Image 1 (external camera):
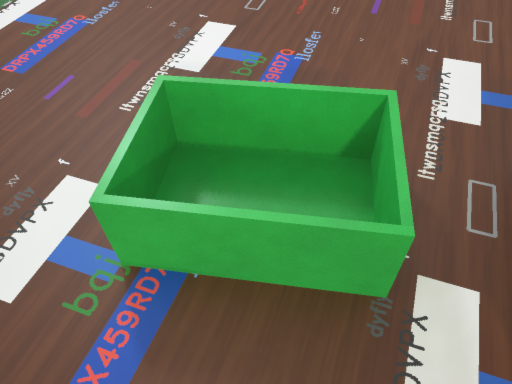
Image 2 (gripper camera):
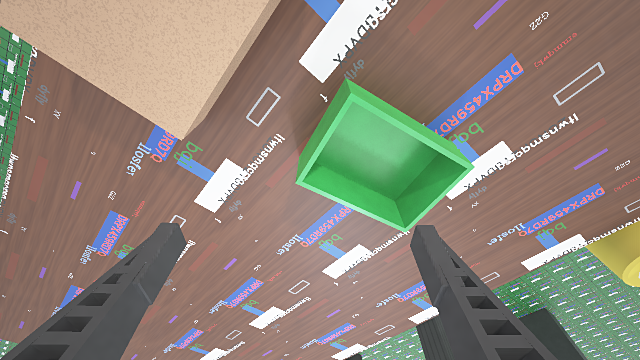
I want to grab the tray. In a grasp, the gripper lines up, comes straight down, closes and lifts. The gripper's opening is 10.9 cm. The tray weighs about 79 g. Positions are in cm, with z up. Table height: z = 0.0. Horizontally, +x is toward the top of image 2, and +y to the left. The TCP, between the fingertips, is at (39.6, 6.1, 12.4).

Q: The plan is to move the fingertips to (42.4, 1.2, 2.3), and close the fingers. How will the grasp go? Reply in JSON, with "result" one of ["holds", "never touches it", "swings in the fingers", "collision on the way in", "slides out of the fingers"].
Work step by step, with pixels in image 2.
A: Open fingertips: (298, 107) and (444, 108)
Their height above the table: 2.3 cm
Way in: clear.
The fingers overlap it by 2.0 cm from their tips.
They meet a corner or a slope.
That's too steep for friction to hold.
Answer: {"result": "slides out of the fingers"}
